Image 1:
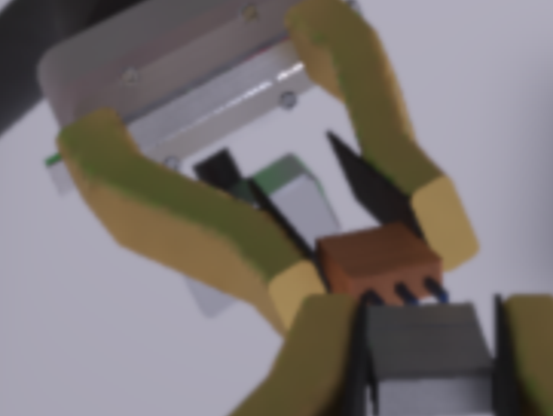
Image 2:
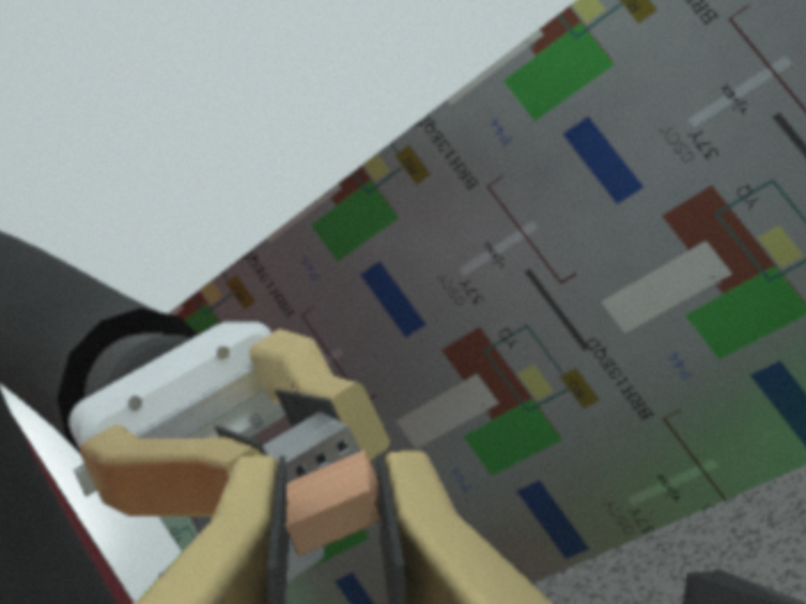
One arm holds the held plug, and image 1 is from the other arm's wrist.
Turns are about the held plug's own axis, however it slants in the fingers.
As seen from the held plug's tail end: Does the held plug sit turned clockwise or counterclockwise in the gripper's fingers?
Counterclockwise
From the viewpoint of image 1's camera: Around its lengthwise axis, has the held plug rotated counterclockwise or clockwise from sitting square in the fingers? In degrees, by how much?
Clockwise, 22 degrees
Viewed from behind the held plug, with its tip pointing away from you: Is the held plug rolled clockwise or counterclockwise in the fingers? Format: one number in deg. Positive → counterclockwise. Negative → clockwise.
22
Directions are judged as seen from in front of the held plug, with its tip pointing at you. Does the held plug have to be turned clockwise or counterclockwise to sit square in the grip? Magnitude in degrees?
Counterclockwise, 22 degrees
